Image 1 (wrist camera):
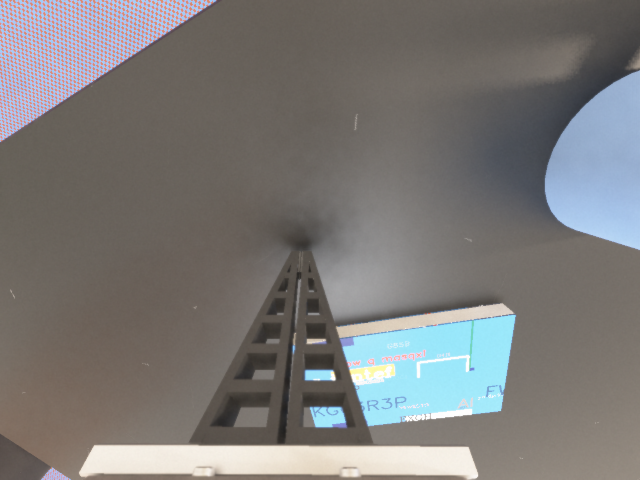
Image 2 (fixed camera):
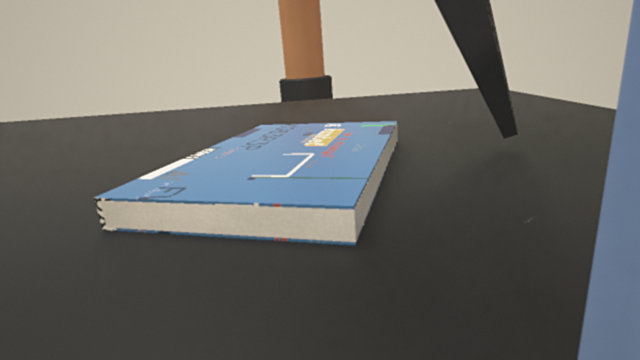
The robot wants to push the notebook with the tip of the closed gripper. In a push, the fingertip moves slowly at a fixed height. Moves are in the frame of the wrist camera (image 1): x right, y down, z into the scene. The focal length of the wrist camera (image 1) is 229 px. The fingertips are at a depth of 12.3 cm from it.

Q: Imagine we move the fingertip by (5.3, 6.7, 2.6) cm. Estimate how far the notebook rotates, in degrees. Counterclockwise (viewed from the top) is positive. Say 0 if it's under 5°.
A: 0
